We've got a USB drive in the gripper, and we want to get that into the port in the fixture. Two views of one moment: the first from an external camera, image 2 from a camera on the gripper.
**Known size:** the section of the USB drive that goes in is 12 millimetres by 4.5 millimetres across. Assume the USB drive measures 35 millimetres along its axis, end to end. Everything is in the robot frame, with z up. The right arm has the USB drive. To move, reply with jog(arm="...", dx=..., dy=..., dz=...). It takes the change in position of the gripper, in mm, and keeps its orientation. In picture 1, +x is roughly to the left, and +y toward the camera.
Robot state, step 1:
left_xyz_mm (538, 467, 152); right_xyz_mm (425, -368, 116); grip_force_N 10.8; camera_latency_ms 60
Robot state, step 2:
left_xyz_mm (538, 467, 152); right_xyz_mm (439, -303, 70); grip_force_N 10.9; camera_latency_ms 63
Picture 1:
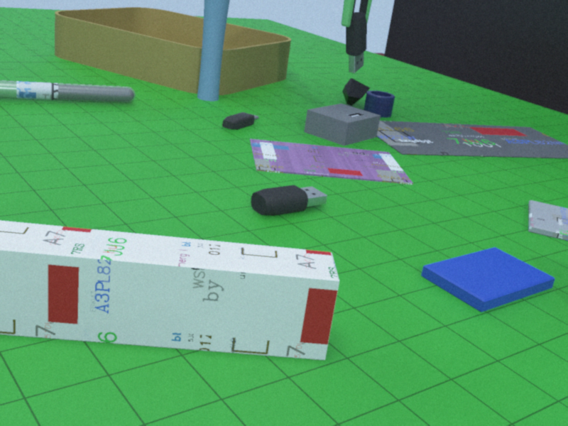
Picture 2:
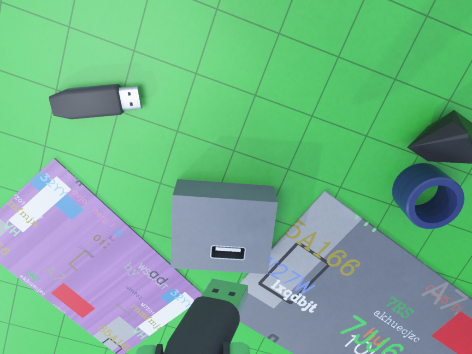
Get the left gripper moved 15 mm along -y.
jog(arm="left", dx=0, dy=-15, dz=0)
